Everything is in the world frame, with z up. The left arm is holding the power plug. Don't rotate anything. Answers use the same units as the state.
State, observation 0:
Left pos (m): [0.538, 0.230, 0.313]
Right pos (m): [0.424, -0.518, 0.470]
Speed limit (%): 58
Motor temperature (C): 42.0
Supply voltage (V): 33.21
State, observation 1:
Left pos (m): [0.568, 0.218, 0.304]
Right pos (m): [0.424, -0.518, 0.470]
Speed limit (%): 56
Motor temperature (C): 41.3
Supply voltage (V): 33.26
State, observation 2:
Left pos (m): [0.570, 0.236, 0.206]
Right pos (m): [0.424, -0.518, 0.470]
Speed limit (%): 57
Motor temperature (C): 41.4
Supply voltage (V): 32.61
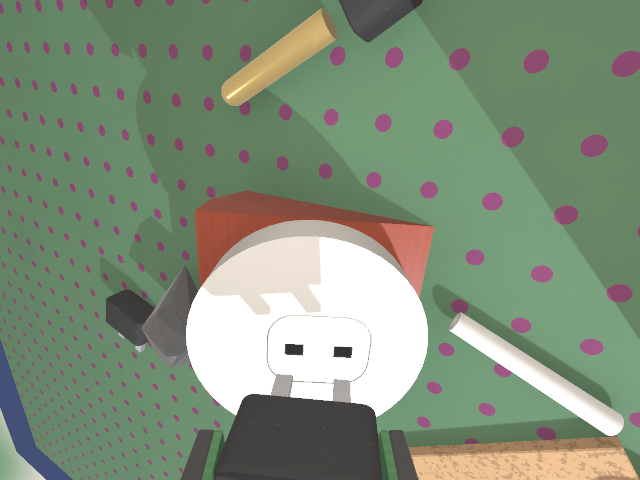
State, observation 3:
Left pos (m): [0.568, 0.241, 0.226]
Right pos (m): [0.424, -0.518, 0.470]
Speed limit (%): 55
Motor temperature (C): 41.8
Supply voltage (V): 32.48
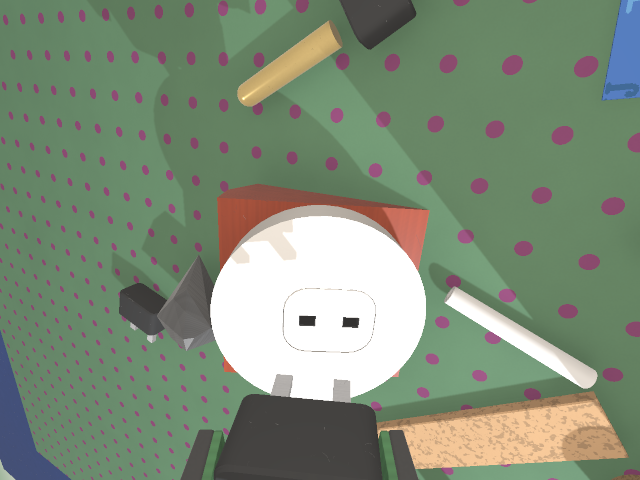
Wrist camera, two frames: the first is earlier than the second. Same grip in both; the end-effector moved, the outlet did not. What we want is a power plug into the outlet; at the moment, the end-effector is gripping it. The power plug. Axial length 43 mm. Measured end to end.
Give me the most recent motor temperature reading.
41.8 C
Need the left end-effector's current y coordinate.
0.241 m
